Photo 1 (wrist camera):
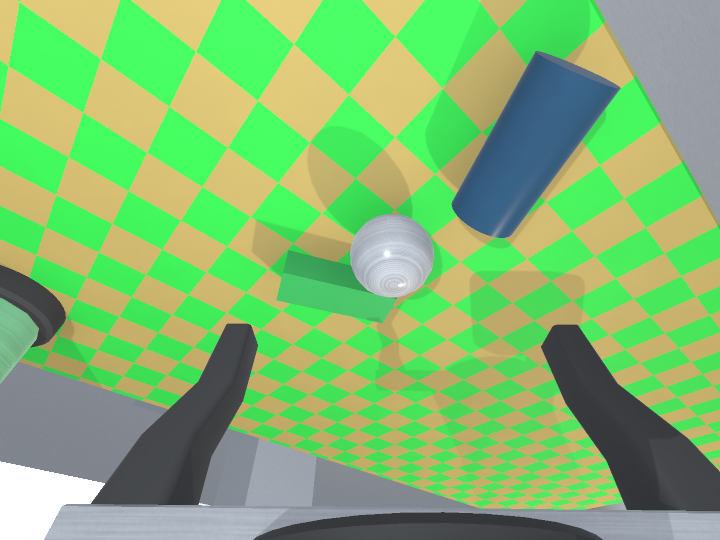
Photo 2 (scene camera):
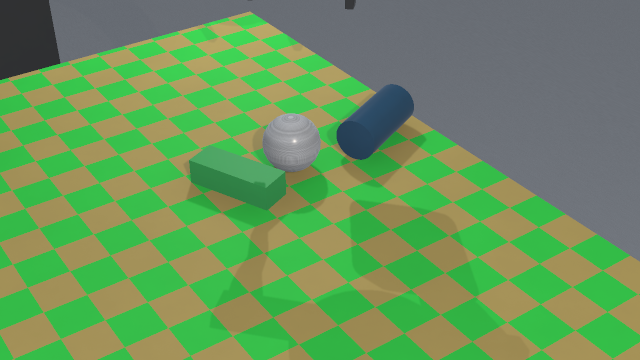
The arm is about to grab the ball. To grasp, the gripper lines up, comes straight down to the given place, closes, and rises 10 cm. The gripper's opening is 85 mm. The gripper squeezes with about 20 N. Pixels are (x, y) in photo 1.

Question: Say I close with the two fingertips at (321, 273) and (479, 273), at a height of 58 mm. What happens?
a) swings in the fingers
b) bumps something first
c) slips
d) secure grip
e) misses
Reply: e
